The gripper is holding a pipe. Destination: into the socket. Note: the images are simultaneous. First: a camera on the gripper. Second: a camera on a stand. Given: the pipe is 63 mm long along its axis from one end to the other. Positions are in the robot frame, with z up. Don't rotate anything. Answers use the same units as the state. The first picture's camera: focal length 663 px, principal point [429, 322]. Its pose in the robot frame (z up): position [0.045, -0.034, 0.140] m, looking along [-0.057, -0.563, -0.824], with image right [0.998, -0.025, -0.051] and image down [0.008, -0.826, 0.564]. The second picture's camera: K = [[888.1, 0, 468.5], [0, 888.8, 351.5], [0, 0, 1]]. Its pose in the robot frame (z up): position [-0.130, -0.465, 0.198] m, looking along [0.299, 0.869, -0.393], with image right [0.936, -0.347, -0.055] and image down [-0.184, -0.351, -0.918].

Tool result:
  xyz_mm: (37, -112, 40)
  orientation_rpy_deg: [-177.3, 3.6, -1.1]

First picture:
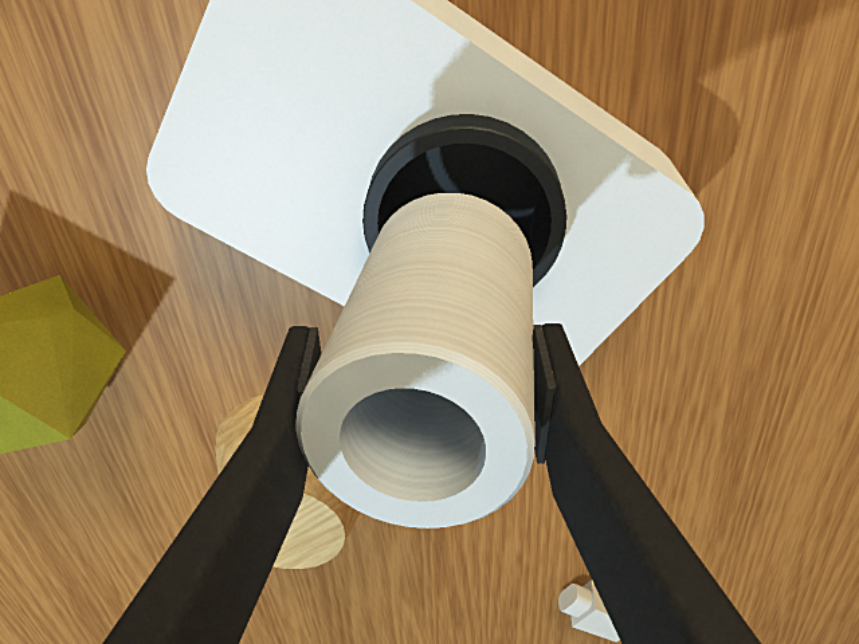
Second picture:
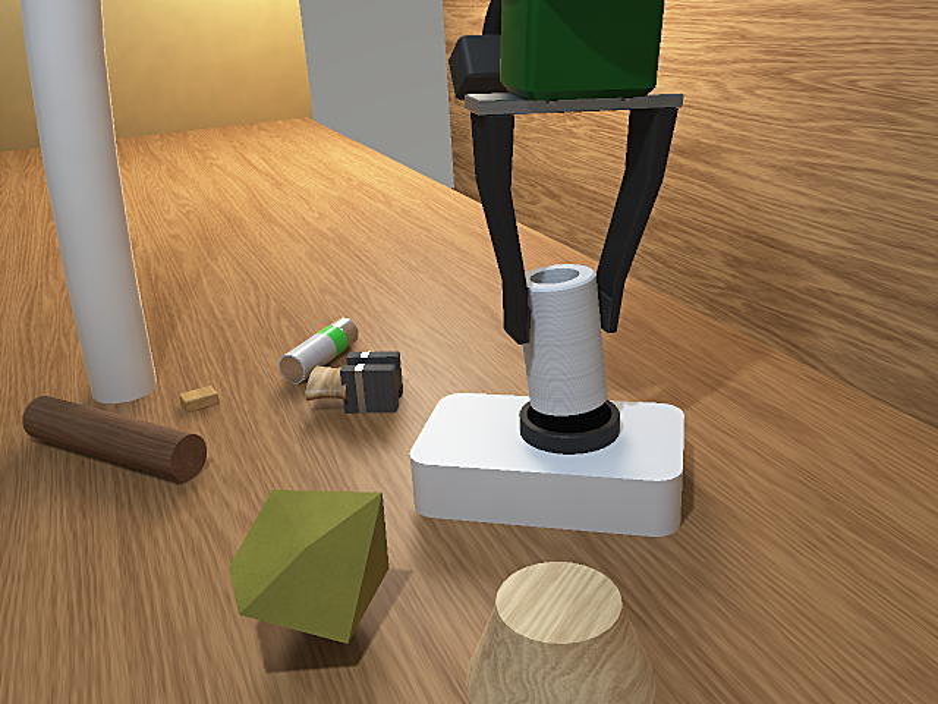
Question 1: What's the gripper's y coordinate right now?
-112
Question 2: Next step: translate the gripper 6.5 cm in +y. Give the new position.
(37, -47, 40)
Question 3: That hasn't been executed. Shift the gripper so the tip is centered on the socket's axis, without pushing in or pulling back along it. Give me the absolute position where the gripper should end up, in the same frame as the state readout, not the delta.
(40, -107, 40)
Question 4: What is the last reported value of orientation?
[-177.3, 3.6, -1.1]
